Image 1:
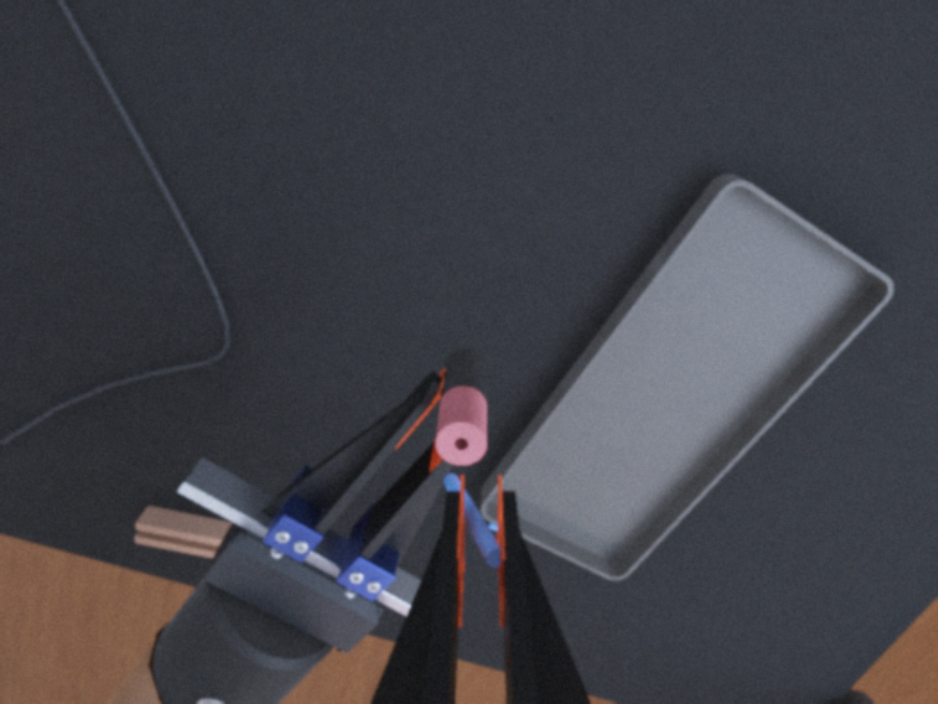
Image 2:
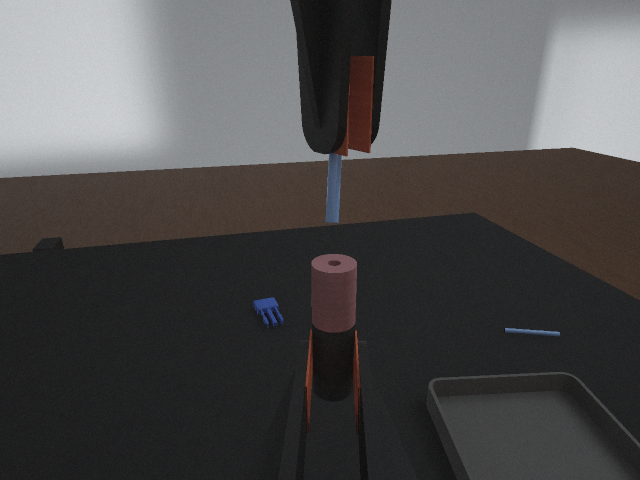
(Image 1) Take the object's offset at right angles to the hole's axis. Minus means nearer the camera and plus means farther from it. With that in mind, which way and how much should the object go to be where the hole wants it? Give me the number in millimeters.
-2.1 mm

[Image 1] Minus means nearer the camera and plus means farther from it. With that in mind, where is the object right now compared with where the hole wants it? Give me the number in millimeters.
+2.1 mm

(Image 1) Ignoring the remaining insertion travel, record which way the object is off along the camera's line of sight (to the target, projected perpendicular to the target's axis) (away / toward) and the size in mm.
Away, 2.1 mm

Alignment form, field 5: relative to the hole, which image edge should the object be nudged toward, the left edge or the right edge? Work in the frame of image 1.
Right edge

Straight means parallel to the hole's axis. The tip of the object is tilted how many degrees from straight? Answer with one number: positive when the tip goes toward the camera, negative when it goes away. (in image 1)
-17°

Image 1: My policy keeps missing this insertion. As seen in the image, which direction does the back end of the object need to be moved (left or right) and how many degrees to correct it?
Left, 13 degrees

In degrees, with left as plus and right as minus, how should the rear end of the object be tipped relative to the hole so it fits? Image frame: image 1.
+13°

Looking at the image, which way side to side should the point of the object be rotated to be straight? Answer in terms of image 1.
Right
